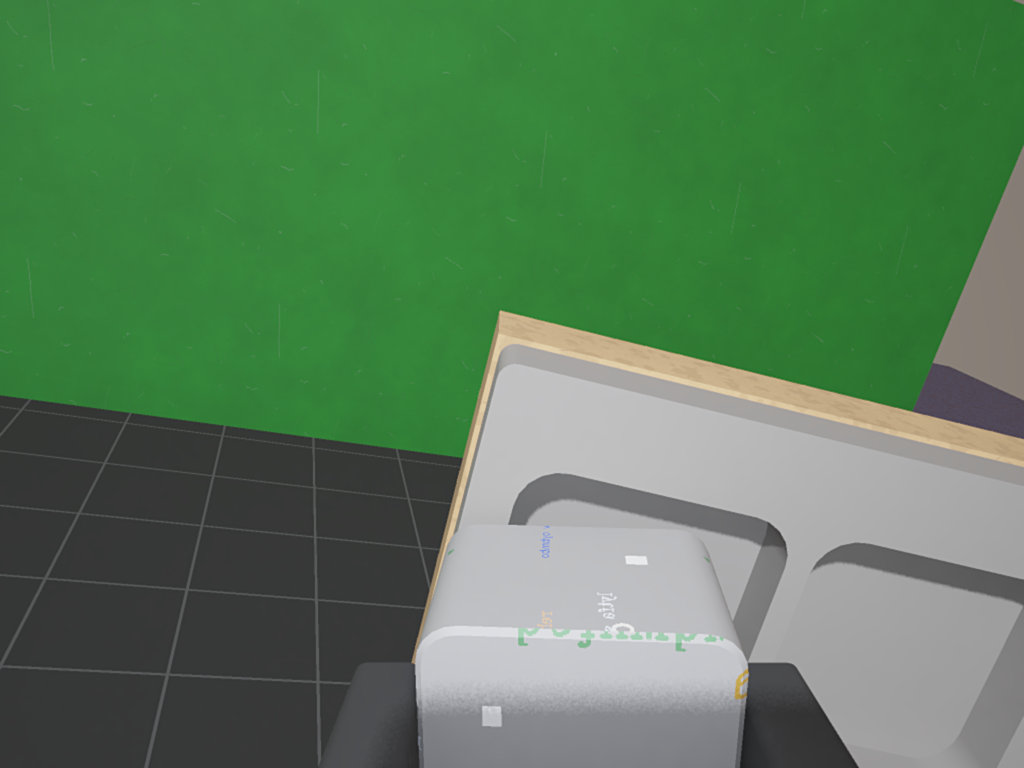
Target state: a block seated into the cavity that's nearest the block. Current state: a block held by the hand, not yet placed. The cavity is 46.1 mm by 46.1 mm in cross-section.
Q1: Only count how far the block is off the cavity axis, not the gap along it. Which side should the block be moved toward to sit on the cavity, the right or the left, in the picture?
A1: right
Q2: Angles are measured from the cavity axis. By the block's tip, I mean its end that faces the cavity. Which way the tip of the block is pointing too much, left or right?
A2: It points too much to the right.
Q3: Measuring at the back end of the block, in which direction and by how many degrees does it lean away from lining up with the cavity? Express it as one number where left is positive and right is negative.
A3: +3°
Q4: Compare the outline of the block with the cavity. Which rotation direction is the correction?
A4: Clockwise
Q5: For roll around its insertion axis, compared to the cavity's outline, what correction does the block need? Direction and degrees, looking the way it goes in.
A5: Clockwise 14°
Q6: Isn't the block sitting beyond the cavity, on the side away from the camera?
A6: Yes
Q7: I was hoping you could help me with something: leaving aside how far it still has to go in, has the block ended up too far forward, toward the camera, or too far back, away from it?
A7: back
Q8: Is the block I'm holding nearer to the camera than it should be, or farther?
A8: It's farther than it should be.
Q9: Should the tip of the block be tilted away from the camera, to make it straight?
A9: No
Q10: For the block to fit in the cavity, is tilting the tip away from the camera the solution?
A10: No
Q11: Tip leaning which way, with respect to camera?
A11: Away from the camera.
